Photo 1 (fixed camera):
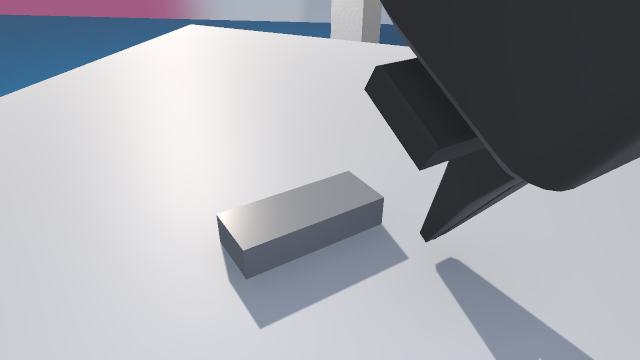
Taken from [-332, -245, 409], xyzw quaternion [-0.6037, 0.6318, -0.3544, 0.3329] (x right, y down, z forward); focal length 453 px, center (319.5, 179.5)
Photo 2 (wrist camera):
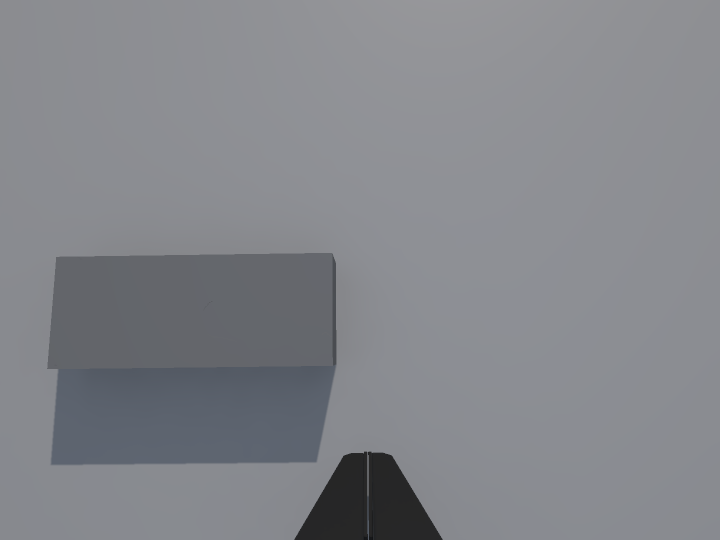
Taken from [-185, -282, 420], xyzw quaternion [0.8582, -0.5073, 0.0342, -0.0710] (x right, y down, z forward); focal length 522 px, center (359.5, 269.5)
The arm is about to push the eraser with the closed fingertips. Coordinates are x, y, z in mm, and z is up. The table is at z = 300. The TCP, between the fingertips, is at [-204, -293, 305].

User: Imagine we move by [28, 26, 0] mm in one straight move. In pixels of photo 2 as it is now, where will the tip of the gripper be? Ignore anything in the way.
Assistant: [324, 284]

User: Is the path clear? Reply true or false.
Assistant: false

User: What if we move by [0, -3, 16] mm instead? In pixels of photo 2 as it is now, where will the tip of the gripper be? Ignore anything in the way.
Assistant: [383, 486]

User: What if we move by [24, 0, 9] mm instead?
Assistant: [425, 357]
